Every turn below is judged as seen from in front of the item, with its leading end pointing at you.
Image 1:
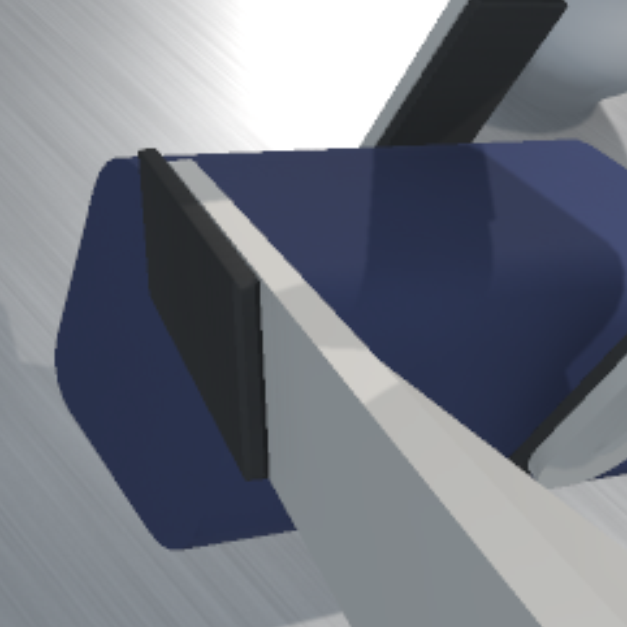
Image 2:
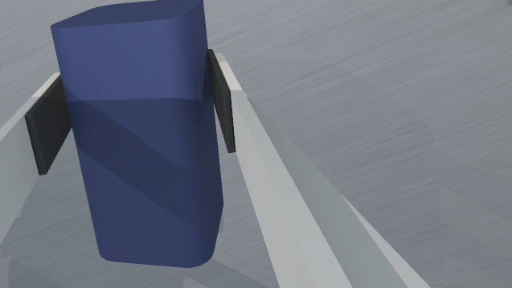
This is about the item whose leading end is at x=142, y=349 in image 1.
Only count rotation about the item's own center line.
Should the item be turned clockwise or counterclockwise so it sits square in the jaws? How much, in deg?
clockwise, 15 degrees

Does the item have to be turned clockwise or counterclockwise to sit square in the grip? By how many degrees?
clockwise, 15 degrees
